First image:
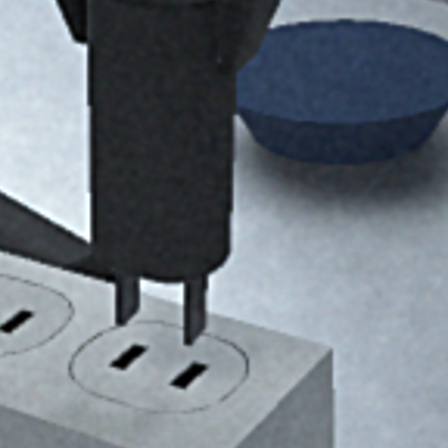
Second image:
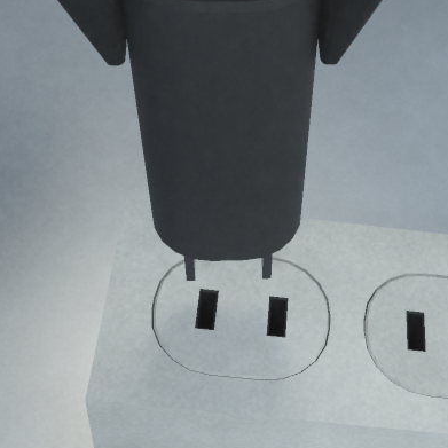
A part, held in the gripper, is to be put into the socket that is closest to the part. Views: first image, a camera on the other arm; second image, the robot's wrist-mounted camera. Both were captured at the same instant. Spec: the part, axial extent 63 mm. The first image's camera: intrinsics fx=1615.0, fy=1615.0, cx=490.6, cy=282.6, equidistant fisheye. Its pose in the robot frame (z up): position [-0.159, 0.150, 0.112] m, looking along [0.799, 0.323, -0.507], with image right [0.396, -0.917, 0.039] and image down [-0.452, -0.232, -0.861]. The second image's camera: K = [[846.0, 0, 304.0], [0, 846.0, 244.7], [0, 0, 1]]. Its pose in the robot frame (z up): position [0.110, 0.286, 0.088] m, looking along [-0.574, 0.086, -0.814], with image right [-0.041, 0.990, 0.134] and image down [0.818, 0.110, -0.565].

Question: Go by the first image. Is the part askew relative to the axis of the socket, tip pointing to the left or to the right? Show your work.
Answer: Tip at (161, 327)
50 mm back along its center line: (162, 57)
If it were straight, that would be at (142, 52)
The difference has a component of 19.1 px to the right
At about 6.47 px/mm, that's 19.1 / 6.47 = 3.0 mm
Its rear end leans asin(3.0 / 50) = 3° that way, so its tip points to the left
=> left
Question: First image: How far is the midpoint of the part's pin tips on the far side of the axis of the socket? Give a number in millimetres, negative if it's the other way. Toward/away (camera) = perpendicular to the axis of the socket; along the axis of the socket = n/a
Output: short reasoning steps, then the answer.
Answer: The first image: tip at (161, 327), socket at (158, 366)
The second image: tip at (228, 265), socket at (242, 312)
Let g be the gap along the axis, d the offset away from the first image's camera, and s the offset to the right in the first image
s ≈ 1.0 mm
In the first image it looks 6.4 mm out along the axis: 0.84 g + 0.55 d = 6.4
In the second image it looks 7.7 mm out along the axis: 0.5 g - 0.68 d - 0.54 s = 7.7
Solving: g = 10.5 mm, d = -4.4 mm
=> -4.4
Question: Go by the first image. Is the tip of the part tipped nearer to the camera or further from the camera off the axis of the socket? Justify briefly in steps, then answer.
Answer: If it were straight, the part would be seen about 58° from end-on
It's seen about 56° from end-on
Its rear end leans 58 - 56 = 2° nearer to the camera, so its tip points further from the camera
=> further
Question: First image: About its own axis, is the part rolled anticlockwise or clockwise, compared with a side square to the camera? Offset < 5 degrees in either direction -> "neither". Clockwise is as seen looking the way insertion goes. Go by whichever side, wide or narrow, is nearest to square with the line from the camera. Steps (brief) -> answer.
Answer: Across its tip, its midline runs from (124, 317) to (199, 338)
Square to the camera, that would run from (119, 328) to (203, 327)
So it's rolled about 27° clockwise
=> clockwise
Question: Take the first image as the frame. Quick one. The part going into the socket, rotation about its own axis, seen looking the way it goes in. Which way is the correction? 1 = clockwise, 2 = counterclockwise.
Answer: 1
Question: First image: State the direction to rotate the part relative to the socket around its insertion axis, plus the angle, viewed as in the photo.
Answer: clockwise, 6°
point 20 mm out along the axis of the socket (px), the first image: (150, 266)
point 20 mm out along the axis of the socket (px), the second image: (251, 250)
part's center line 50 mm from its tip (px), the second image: (223, 40)
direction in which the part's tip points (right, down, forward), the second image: [-0.06, 0.57, 0.82]
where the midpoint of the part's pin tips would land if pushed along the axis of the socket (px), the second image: (225, 296)
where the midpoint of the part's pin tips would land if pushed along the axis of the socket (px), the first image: (165, 379)
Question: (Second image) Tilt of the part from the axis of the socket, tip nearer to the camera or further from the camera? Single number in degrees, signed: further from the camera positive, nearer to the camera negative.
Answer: 0
